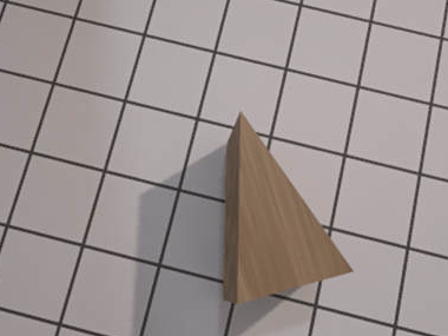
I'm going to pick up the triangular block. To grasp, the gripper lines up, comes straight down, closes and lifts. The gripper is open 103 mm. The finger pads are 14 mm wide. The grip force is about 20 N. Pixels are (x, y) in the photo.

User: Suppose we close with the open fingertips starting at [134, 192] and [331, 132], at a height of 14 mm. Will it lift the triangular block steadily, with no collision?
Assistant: Yes
